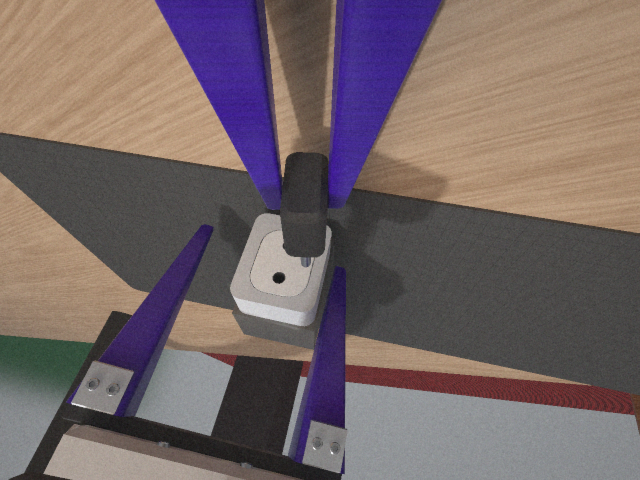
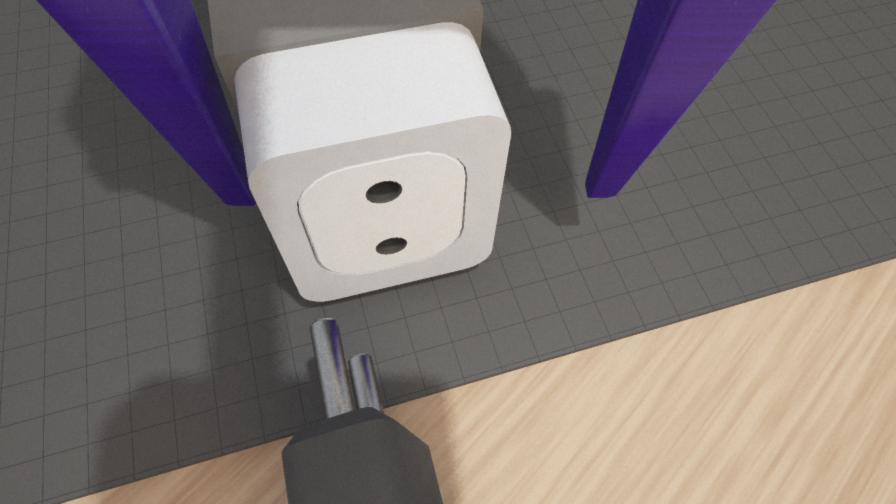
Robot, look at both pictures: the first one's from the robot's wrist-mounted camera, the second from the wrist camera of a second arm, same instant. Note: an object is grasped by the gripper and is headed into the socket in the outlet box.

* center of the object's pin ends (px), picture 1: [306, 245]
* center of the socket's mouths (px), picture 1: [283, 261]
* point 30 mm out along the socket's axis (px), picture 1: [279, 229]
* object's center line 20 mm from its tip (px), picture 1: [306, 220]
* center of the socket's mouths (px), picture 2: [388, 221]
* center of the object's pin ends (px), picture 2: [342, 341]
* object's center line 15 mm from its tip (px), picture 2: [360, 429]
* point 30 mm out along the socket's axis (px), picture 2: [427, 371]
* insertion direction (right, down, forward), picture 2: [-0.26, -0.85, 0.46]
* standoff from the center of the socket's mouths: 2.1 cm
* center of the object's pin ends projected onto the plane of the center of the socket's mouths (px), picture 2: [321, 235]
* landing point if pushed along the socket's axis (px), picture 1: [307, 266]

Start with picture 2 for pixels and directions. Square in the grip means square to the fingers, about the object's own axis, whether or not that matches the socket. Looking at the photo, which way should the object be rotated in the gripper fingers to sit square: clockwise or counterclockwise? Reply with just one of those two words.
counterclockwise

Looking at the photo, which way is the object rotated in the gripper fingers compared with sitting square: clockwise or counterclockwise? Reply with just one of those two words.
clockwise

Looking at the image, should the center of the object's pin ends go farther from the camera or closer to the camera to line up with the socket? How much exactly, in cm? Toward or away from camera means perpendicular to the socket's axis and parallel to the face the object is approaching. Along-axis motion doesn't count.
0.0 cm

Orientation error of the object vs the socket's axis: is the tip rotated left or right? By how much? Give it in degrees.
0 degrees

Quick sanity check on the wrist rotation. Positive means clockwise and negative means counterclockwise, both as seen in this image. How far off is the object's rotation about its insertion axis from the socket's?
-10°

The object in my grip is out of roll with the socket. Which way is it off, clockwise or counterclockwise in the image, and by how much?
Counterclockwise, by 10°.
